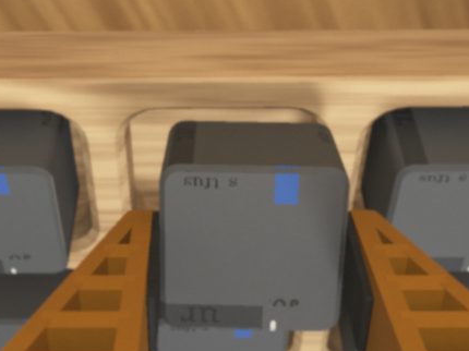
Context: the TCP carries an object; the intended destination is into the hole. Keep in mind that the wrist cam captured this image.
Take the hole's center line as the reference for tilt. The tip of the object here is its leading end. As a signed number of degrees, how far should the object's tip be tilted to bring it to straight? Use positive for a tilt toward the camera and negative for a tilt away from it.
+22°
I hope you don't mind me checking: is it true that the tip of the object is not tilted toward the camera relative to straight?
Yes
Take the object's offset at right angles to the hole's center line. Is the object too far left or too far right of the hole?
right
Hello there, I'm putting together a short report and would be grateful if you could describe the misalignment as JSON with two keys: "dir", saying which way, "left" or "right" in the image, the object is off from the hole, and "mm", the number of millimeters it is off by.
{"dir": "right", "mm": 5.3}
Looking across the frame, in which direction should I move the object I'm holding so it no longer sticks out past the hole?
To the left.
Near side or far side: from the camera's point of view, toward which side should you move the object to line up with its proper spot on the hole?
Far side
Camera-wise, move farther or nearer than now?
Farther
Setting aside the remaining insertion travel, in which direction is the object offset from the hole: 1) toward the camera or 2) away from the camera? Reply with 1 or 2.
1
